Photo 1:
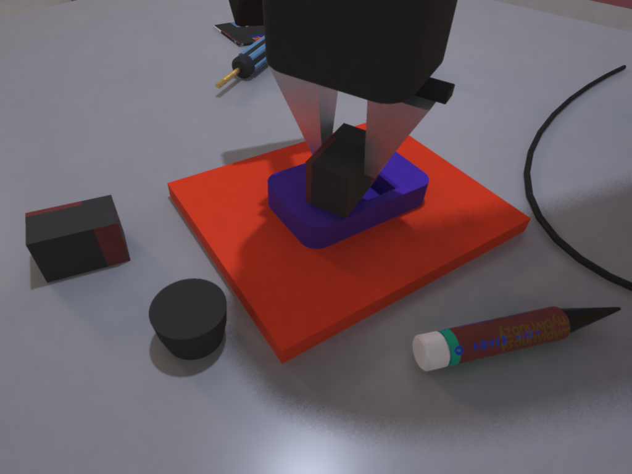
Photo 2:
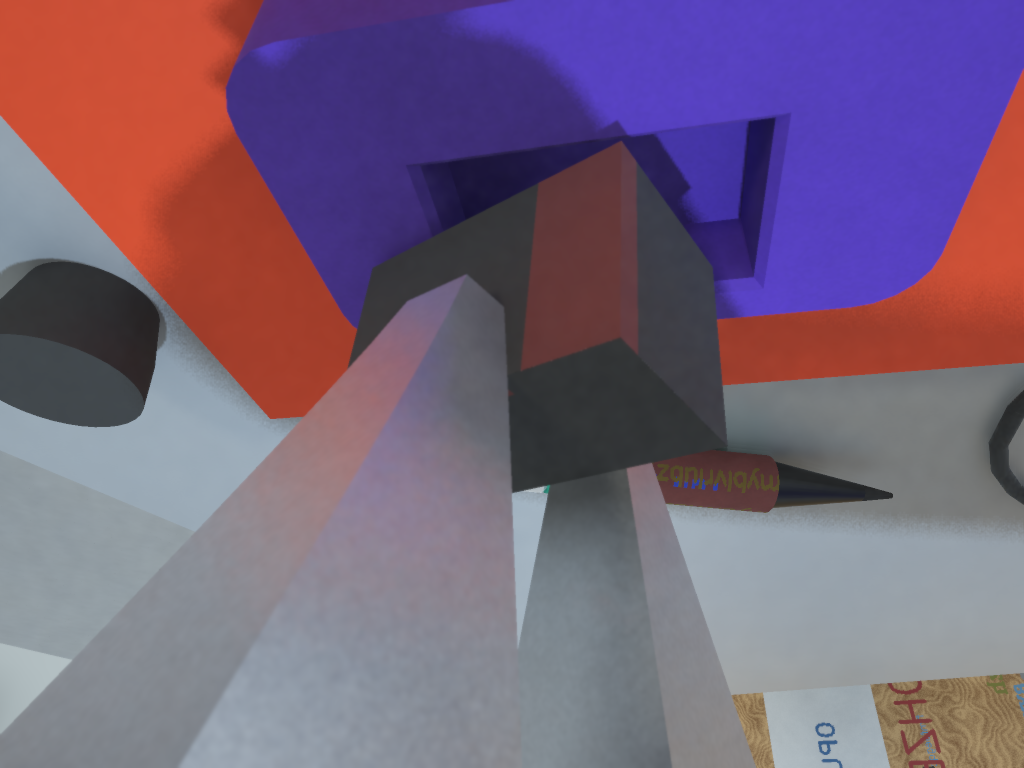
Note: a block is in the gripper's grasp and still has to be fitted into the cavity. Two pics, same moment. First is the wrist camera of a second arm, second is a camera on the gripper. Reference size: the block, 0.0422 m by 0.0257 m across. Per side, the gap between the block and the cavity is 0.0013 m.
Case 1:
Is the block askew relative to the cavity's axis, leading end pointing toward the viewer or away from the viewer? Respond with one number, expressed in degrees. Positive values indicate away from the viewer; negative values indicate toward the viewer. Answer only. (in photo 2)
-2
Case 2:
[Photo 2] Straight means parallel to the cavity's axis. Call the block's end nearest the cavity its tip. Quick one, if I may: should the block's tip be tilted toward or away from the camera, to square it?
Away
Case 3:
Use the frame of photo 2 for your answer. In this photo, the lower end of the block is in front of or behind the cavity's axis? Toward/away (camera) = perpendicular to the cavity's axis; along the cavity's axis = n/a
Behind
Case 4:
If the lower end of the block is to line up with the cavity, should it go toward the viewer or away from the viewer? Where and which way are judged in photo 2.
Toward
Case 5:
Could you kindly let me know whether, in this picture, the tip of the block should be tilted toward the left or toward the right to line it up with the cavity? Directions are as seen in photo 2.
The tip should be tilted toward the left.
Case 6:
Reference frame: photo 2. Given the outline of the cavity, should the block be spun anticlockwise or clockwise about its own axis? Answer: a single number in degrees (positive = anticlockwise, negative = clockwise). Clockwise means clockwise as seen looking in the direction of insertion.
-26
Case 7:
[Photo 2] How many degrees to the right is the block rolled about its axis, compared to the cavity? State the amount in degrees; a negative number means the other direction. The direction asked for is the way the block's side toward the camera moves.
-26
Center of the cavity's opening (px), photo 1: (352,185)
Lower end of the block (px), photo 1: (343,188)
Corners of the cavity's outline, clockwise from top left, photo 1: (308,184), (367,163), (396,186), (335,210)
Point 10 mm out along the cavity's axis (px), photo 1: (354,171)
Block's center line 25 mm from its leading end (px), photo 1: (346,153)
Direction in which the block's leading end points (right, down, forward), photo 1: [-0.02, 0.68, 0.74]
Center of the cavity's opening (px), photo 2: (599,232)
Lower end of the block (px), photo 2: (537,267)
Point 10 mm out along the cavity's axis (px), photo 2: (602,284)
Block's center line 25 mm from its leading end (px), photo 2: (523,417)
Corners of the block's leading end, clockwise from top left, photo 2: (372,267), (621,140), (712,267), (480,352)
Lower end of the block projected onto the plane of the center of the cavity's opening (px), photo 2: (537,253)
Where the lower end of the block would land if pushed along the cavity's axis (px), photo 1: (342,192)
